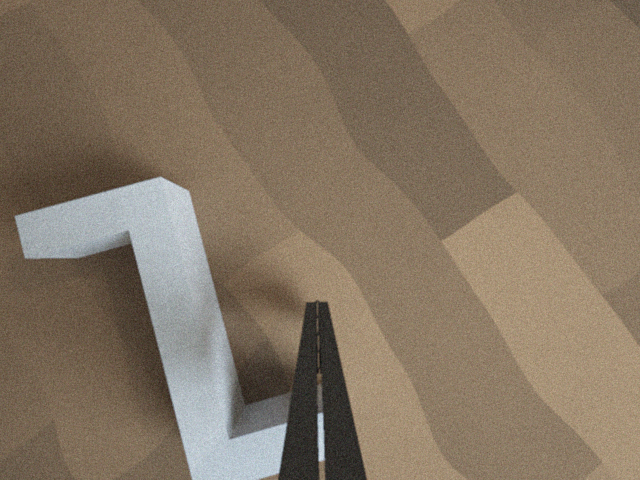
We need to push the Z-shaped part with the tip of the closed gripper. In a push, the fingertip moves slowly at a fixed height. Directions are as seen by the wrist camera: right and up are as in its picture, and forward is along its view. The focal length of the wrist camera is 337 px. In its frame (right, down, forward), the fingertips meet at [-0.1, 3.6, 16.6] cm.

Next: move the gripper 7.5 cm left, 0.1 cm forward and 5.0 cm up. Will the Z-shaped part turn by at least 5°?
Yes.

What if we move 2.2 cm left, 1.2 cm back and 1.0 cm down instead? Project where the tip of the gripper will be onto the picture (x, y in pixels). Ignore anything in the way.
[269, 342]

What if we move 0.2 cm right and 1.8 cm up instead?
[321, 277]
